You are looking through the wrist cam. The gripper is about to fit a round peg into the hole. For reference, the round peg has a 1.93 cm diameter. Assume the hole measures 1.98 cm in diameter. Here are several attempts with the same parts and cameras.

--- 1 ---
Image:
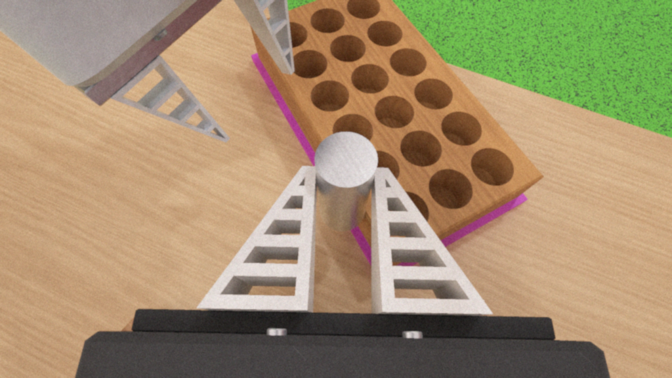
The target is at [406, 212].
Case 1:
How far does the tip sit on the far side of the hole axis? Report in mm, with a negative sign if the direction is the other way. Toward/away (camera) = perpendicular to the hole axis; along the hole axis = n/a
-10
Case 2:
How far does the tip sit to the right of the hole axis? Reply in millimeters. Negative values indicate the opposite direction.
-26
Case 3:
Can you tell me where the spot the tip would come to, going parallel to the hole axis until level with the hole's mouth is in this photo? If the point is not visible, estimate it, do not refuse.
[342, 212]
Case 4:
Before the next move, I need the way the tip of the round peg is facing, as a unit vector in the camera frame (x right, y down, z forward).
[-0.01, 0.40, 0.92]

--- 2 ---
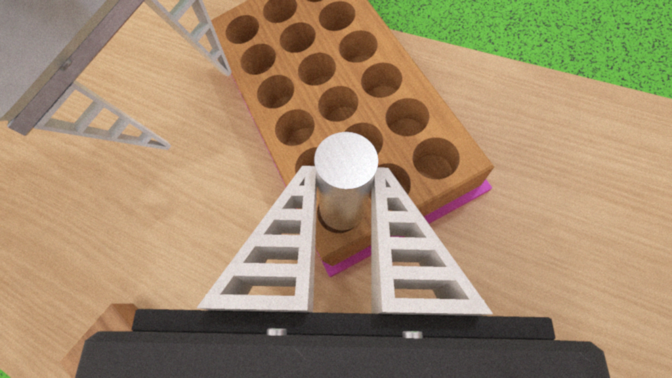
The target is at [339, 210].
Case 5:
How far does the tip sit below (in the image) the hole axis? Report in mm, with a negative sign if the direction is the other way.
0
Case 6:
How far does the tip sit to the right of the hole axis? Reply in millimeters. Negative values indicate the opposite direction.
2
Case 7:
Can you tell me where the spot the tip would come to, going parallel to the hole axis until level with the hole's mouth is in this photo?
[343, 209]
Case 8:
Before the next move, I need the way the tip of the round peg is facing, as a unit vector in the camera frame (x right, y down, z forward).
[-0.01, 0.38, 0.92]

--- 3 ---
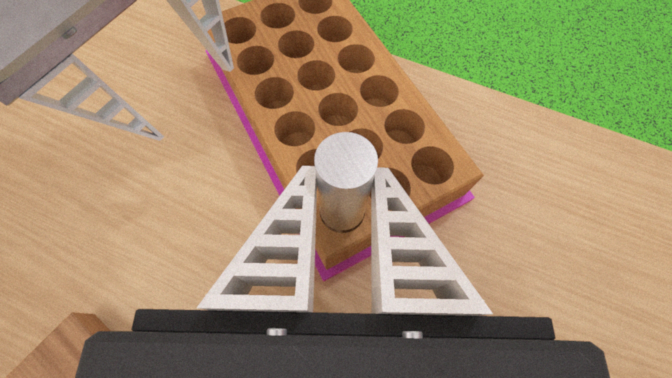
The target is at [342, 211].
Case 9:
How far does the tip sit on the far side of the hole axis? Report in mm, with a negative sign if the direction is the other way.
0
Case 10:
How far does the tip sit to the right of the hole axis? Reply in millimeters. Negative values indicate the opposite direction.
0
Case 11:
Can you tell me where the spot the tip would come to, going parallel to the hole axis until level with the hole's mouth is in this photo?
[342, 210]
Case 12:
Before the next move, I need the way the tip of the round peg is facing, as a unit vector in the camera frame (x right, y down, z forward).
[-0.01, 0.38, 0.92]

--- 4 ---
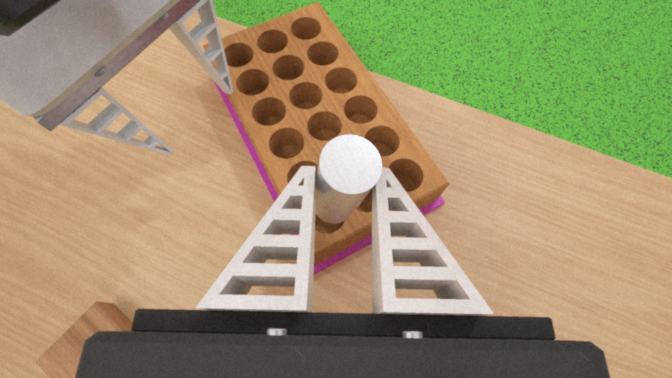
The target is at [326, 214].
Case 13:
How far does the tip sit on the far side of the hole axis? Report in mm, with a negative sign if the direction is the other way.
-3
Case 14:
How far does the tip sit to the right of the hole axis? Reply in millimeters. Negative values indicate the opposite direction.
4
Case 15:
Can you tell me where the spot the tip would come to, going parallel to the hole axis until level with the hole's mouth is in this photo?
[333, 220]
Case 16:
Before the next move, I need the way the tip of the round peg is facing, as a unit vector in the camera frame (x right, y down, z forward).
[-0.12, 0.29, 0.95]

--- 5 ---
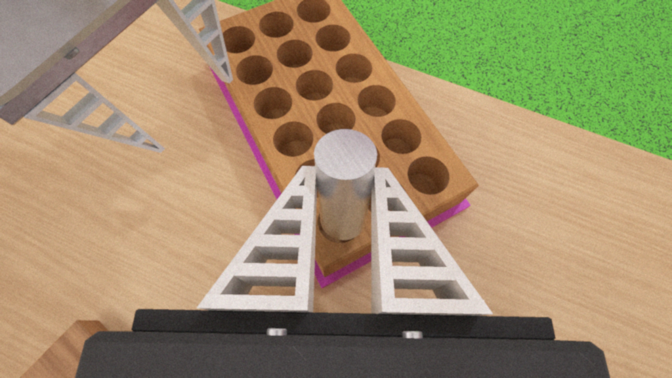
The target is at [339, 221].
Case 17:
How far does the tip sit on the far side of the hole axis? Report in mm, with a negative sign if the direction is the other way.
-1
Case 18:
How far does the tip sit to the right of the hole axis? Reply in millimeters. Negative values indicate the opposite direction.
1
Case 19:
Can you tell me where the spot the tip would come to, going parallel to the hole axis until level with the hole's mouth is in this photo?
[342, 224]
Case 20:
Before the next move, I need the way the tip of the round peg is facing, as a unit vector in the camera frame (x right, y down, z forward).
[0.00, 0.52, 0.86]

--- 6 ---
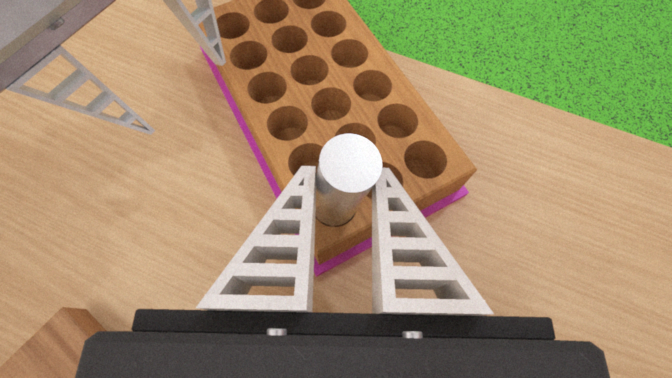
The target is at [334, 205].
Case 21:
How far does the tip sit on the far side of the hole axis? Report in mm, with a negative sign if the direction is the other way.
0
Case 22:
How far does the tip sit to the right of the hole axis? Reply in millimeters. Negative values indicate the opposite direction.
0
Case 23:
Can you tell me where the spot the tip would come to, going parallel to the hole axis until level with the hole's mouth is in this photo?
[334, 205]
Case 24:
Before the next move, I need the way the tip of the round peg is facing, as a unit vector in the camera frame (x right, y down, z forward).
[-0.12, 0.32, 0.94]

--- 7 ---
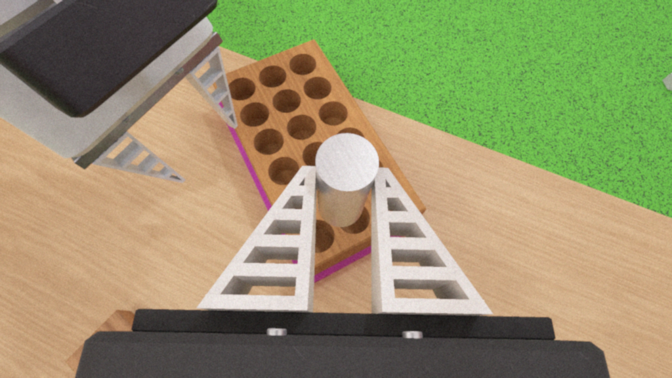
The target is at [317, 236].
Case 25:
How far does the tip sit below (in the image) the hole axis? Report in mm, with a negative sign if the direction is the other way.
1
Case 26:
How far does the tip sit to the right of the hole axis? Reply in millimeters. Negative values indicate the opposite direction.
12
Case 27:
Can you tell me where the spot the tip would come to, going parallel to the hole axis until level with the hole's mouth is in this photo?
[338, 238]
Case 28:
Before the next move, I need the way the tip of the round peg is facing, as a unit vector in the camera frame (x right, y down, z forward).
[-0.03, 0.34, 0.94]

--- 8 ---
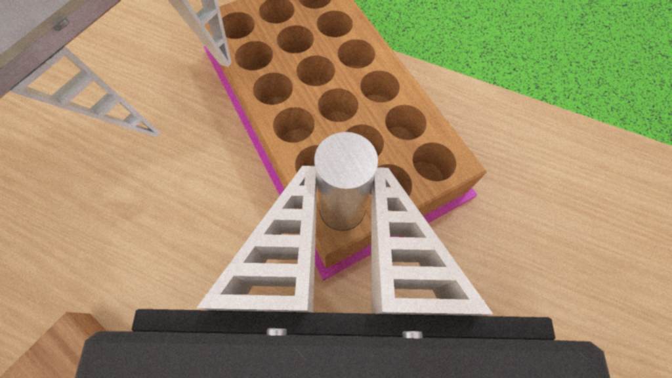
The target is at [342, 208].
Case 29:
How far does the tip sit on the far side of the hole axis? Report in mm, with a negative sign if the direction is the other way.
0
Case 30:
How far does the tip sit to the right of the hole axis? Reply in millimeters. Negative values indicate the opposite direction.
0
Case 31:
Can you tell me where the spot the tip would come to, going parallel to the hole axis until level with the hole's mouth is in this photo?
[342, 208]
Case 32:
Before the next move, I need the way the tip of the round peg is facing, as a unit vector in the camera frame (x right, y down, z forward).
[-0.01, 0.38, 0.92]
